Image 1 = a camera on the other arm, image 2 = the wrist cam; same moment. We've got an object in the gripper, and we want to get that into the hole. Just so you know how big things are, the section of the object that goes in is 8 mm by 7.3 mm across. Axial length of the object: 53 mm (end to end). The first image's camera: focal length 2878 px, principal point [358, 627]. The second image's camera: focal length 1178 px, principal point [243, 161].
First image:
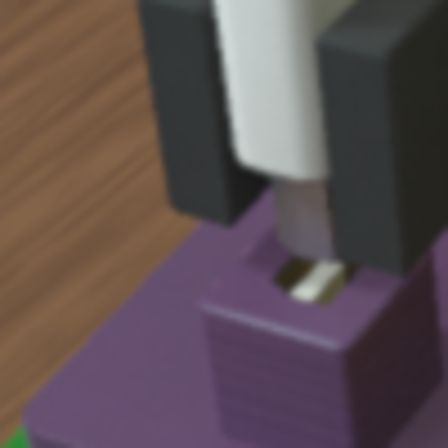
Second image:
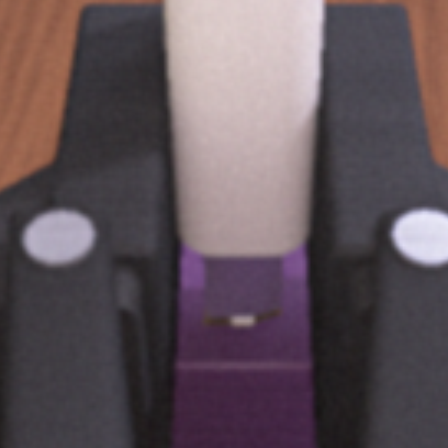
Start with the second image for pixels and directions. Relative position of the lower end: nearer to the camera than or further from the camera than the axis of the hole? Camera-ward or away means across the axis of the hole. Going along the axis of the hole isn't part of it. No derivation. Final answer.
nearer
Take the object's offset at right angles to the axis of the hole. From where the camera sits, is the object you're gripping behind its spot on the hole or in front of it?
In front
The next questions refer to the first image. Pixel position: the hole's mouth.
[316, 273]
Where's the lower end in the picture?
[323, 236]
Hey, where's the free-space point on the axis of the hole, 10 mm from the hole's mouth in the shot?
[307, 192]
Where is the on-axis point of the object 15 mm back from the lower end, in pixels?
[309, 112]
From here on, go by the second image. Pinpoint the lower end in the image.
[243, 287]
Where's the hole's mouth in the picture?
[242, 291]
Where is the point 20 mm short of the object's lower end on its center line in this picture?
[243, 136]
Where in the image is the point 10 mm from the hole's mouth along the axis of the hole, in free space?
[242, 223]
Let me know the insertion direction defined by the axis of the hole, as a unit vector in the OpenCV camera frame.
[0.00, 0.72, 0.69]
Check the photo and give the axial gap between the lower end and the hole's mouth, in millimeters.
3
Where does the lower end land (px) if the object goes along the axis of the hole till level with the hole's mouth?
[243, 307]
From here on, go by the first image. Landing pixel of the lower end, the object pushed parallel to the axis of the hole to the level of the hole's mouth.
[326, 261]
